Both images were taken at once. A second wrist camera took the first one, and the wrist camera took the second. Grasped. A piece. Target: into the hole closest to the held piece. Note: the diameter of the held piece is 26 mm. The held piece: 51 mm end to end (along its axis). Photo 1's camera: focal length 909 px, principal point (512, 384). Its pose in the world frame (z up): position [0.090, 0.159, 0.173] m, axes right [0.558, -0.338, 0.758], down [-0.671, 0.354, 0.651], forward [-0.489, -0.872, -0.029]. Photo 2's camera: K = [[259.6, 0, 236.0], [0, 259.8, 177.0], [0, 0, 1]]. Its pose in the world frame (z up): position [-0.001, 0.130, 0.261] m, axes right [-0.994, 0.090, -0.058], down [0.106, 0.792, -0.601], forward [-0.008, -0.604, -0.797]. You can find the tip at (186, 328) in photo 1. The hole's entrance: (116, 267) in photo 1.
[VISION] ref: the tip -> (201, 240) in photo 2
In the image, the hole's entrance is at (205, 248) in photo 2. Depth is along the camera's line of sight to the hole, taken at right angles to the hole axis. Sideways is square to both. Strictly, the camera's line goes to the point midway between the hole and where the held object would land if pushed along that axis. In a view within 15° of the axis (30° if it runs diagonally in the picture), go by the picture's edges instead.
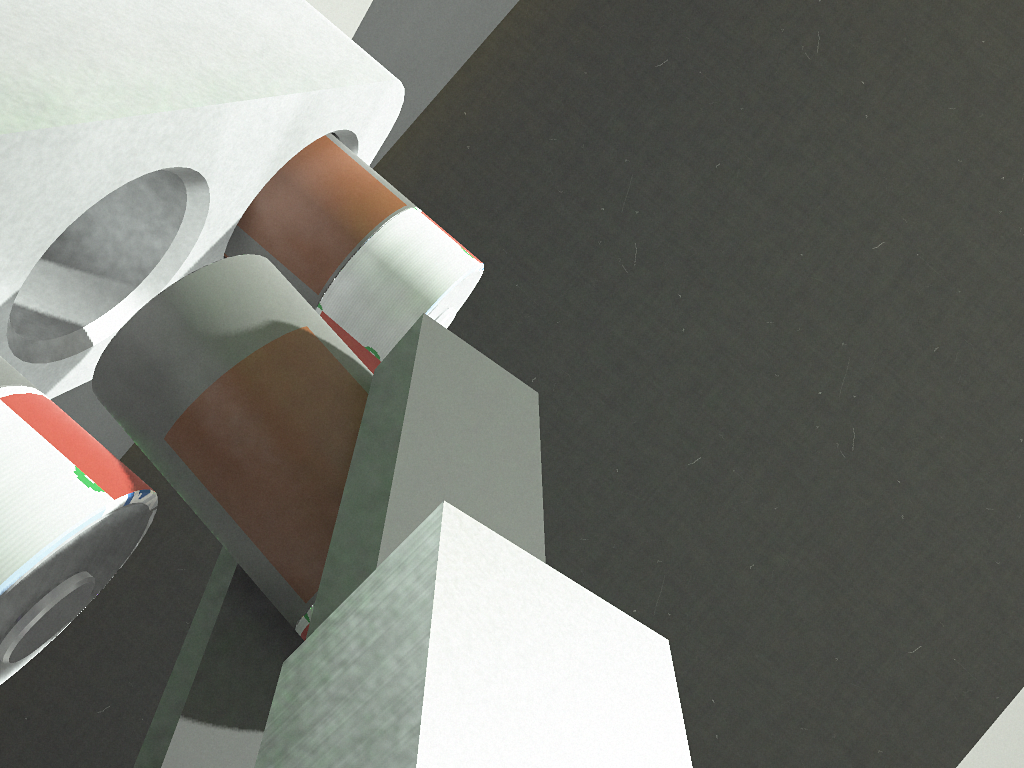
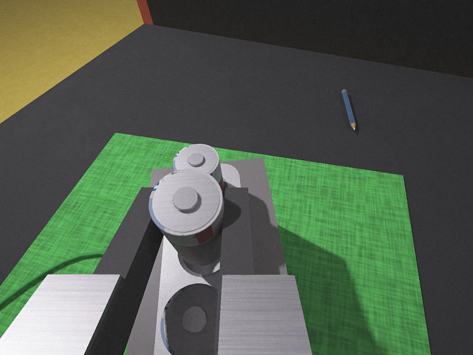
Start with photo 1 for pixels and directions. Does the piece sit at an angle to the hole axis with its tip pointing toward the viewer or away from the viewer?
away
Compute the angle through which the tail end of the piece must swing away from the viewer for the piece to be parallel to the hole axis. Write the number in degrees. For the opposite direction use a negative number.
4
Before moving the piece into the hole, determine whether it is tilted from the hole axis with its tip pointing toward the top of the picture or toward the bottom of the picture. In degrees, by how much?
7° up
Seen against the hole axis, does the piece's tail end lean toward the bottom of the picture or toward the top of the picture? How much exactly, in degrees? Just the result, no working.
7° down
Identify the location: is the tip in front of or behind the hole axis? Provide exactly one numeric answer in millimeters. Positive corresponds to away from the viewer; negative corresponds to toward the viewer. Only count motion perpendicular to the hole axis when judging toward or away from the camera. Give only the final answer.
0
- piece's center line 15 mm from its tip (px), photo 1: (266, 418)
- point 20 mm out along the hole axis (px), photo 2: (199, 232)
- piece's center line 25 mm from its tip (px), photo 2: (195, 223)
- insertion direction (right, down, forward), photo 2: [0.06, 0.60, 0.80]
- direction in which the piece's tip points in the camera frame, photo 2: [0.00, 0.49, 0.87]
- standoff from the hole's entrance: 11 mm
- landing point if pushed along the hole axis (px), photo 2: (205, 248)
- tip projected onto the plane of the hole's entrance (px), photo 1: (116, 267)
